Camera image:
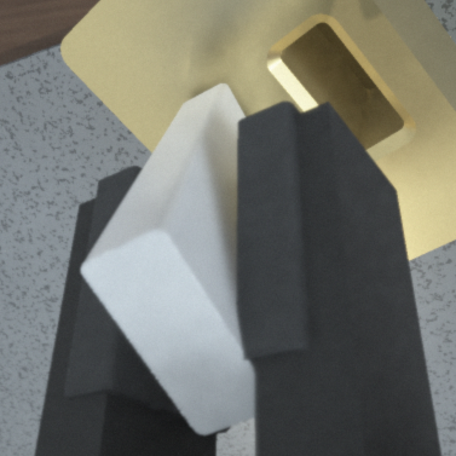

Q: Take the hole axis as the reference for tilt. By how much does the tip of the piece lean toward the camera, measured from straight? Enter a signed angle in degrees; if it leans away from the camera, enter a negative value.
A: -13°
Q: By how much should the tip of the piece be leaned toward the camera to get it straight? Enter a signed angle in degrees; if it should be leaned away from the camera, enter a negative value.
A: 13°
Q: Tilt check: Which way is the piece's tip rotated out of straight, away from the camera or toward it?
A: The tip is rotated 13° away from the camera.
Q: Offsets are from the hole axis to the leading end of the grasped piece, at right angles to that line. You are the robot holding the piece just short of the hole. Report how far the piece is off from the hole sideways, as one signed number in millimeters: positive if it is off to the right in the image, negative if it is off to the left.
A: -14.3 mm
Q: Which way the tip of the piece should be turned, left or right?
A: It should be turned to the right.
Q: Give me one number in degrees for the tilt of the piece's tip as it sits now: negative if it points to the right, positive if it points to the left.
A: +5°
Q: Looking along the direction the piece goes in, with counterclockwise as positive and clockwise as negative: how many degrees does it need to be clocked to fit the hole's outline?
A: 12°
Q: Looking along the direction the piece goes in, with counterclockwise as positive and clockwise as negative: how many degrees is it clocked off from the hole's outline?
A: -12°
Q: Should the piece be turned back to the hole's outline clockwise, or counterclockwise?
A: counterclockwise
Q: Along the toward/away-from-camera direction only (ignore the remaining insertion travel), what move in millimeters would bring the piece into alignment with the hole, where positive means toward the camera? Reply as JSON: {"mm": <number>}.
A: {"mm": 15.7}
